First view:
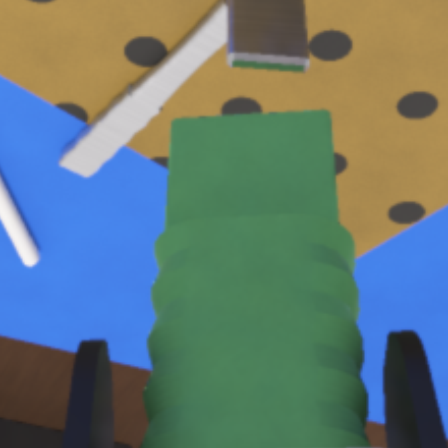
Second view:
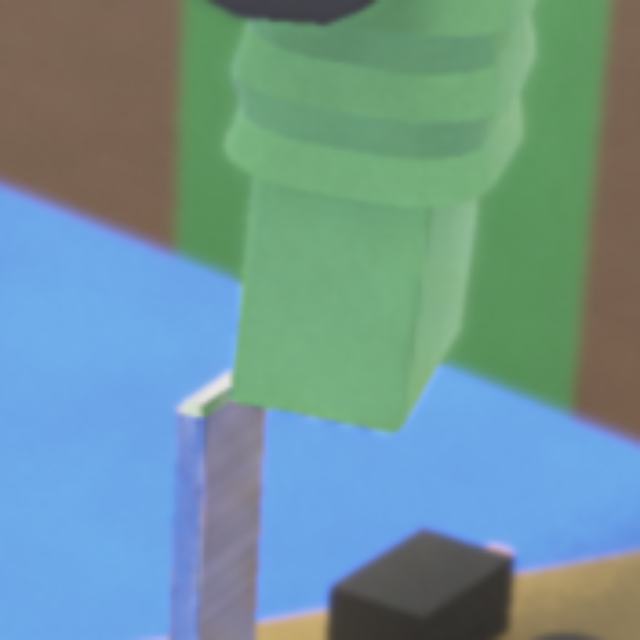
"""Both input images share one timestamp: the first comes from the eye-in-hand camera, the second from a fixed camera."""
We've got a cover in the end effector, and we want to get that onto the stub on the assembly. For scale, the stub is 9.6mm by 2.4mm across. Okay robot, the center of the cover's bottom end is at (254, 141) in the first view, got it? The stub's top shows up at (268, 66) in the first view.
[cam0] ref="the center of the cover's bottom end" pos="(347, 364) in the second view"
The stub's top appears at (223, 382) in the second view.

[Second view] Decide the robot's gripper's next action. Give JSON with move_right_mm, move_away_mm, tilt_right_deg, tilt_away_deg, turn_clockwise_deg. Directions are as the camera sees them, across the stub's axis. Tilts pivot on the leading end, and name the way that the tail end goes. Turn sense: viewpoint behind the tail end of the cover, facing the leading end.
{"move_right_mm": -8.0, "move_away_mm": 4.5, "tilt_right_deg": -3, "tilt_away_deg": 2, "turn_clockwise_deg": 13}
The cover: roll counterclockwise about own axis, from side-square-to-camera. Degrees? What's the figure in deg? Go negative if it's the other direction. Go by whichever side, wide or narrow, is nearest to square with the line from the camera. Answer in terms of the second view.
-11
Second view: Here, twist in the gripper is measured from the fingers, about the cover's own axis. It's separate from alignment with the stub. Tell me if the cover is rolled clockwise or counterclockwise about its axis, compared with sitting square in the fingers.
counterclockwise
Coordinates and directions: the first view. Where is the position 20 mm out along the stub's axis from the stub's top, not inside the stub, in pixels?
(274, 211)
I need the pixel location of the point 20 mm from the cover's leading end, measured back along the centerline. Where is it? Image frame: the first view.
(255, 300)
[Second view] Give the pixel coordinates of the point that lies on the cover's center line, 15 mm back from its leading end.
(375, 143)
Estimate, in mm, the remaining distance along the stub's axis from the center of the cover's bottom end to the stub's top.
3 mm
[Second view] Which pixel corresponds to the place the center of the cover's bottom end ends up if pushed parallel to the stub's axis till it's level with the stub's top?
(344, 414)
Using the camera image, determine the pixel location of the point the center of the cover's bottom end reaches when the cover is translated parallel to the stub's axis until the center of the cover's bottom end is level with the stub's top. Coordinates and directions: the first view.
(253, 118)
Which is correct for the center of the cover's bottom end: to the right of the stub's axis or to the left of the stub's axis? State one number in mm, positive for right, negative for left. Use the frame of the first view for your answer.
-2
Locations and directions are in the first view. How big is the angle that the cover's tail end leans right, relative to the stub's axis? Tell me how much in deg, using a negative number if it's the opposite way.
-1
